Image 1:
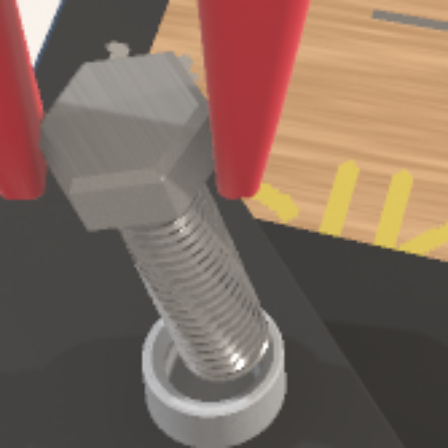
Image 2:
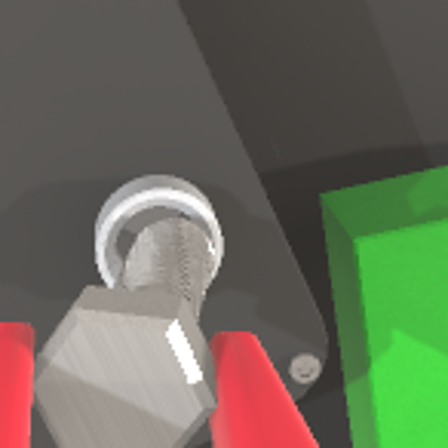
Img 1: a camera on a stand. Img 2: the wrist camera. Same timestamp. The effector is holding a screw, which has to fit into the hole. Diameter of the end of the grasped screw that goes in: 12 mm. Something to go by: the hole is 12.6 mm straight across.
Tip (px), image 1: [226, 343]
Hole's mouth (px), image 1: [212, 353]
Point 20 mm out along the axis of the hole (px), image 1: [204, 263]
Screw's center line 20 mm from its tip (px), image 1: [185, 256]
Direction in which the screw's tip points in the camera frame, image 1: [0.16, 0.68, 0.72]
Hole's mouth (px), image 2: [159, 251]
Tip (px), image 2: [173, 256]
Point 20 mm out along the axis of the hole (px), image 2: [170, 298]
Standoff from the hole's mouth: 2 mm
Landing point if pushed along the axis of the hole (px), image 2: [172, 251]
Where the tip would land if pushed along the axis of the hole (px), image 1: [227, 353]
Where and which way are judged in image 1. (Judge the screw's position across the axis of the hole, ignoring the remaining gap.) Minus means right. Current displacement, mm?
-2 mm
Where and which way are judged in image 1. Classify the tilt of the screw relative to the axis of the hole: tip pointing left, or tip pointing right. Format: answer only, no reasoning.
Right
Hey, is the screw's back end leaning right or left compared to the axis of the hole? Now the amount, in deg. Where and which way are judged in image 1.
Left, 12°
